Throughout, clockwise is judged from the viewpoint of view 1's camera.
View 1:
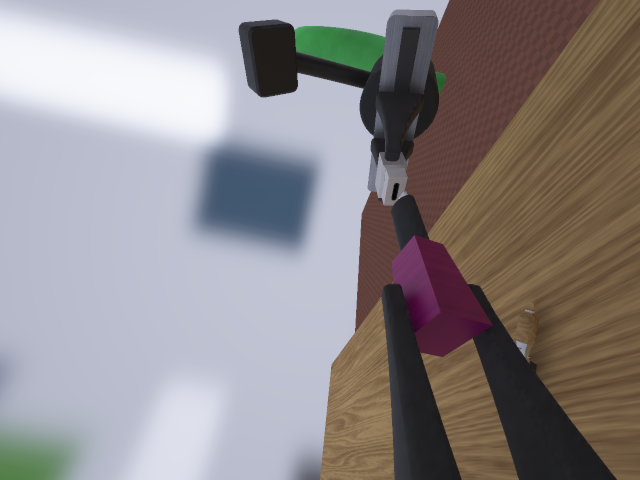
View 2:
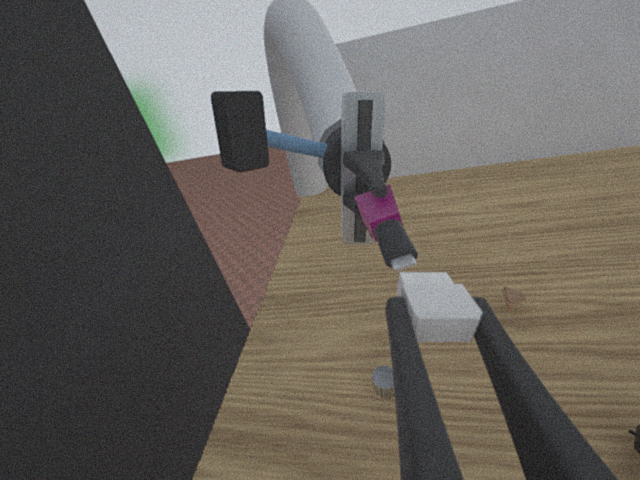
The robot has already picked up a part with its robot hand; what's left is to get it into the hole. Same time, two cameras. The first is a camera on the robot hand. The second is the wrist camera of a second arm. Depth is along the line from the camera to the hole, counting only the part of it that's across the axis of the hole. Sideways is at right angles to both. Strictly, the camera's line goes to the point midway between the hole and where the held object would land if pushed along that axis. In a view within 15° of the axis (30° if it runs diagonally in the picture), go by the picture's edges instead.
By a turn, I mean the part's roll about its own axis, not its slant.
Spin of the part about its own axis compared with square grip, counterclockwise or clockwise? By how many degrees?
20° clockwise
